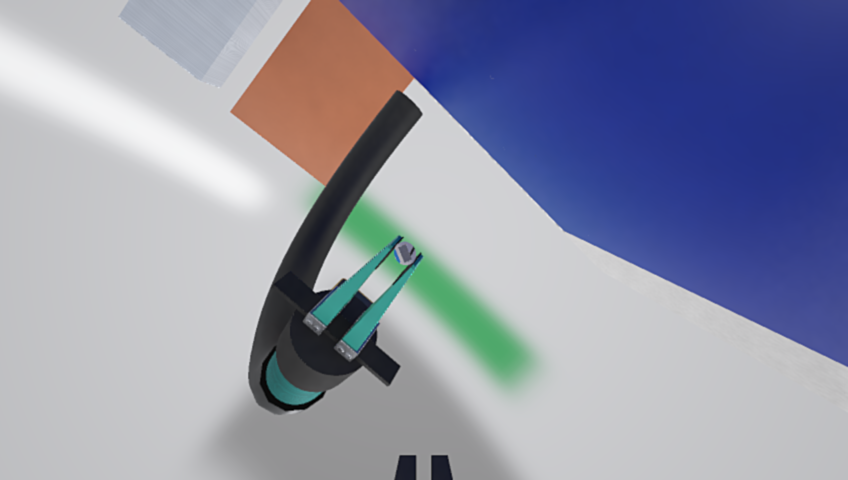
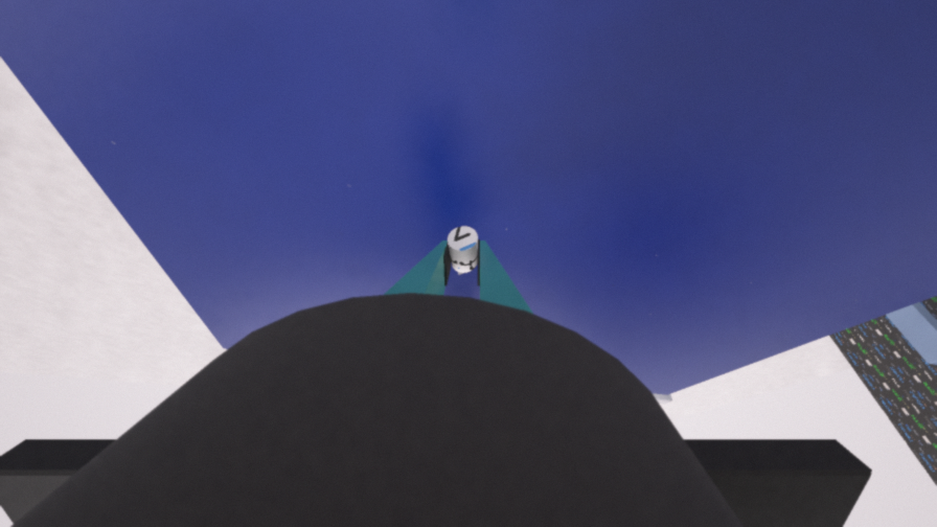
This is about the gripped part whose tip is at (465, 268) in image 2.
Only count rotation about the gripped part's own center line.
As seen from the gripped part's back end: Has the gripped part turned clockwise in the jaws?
no
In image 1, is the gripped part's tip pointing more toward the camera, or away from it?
toward
